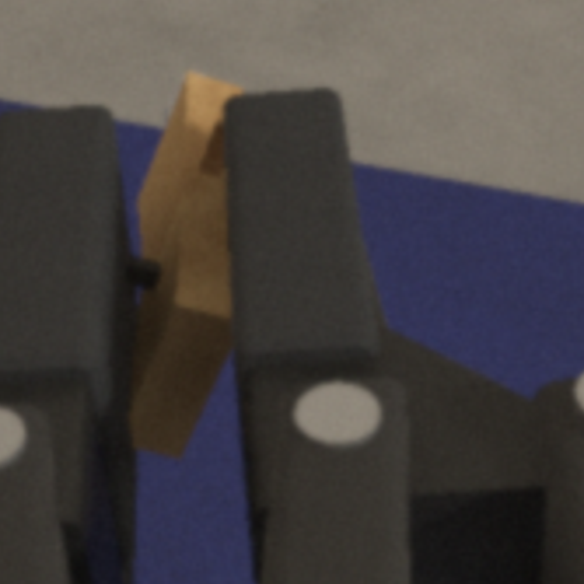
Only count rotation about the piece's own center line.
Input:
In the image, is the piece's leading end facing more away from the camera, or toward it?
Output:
Away

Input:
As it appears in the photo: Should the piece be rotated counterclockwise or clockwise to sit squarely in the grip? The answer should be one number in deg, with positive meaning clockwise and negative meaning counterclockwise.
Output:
-23

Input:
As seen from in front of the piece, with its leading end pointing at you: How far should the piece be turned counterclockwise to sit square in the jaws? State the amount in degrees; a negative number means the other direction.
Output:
-23
